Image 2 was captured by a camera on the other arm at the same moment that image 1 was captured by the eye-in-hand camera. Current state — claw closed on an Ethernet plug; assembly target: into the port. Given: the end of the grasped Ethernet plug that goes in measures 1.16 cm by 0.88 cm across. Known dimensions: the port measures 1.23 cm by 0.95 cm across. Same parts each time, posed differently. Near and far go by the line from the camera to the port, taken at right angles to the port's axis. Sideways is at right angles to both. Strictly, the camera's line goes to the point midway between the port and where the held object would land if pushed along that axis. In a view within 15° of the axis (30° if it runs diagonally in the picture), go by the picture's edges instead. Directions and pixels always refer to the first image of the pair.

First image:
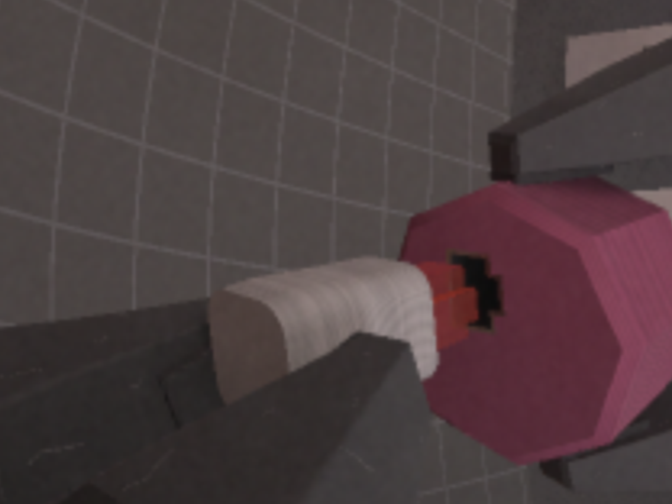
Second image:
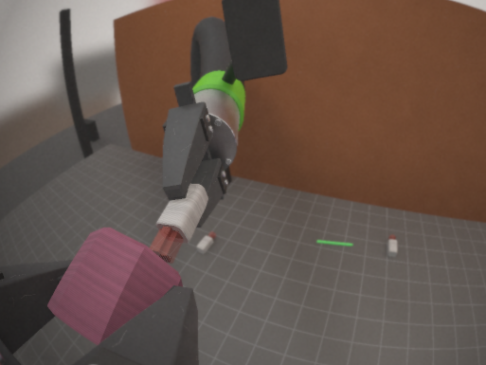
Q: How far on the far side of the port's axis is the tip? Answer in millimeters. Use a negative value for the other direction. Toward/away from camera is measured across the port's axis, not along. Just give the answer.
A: 0
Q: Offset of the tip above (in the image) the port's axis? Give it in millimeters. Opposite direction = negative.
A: 0
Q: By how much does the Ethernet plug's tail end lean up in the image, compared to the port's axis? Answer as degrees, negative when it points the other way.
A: 0
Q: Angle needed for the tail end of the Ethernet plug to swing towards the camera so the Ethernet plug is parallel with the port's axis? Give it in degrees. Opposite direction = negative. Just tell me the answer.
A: 0
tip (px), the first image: (448, 298)
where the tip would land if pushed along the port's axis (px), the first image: (470, 291)

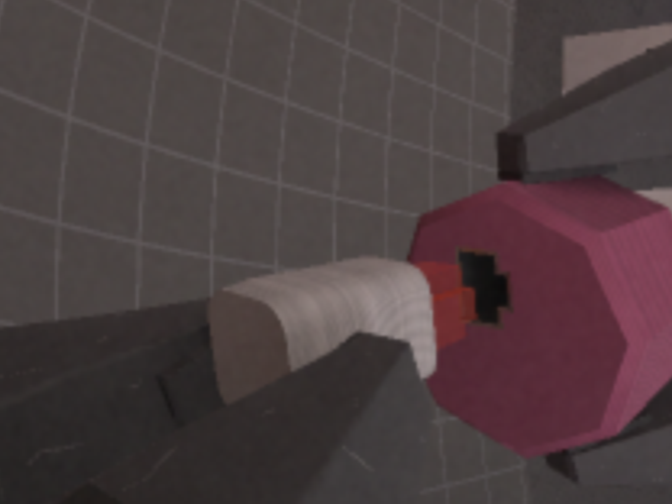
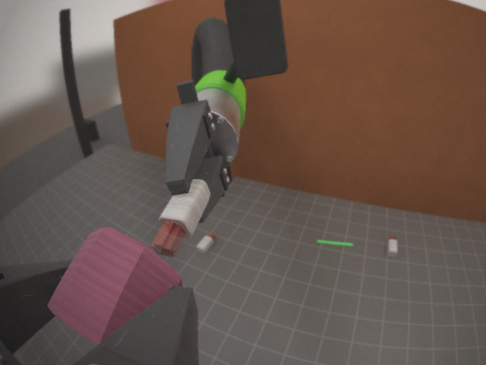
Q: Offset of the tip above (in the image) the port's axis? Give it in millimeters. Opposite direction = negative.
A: 0
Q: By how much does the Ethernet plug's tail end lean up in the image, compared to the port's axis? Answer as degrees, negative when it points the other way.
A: 0
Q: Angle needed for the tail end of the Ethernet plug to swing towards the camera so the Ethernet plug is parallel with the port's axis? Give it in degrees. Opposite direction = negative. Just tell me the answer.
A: 0
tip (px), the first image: (447, 298)
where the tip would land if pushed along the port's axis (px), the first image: (478, 287)

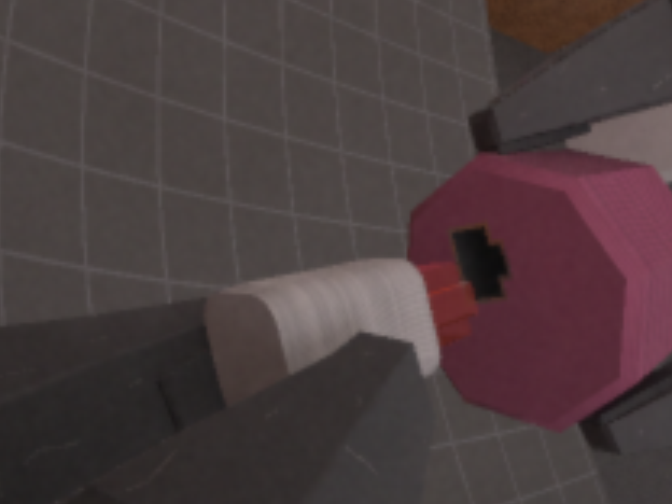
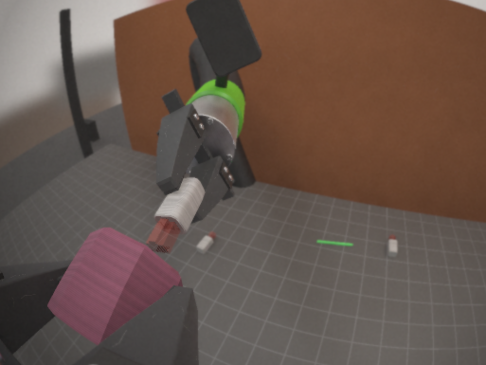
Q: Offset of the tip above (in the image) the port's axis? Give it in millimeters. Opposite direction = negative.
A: -4
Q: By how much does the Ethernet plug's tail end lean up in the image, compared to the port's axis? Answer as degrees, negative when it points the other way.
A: 0
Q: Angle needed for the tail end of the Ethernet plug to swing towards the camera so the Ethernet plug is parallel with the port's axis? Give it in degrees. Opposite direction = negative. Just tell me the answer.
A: 0
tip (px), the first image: (448, 298)
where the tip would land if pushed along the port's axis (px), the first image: (483, 286)
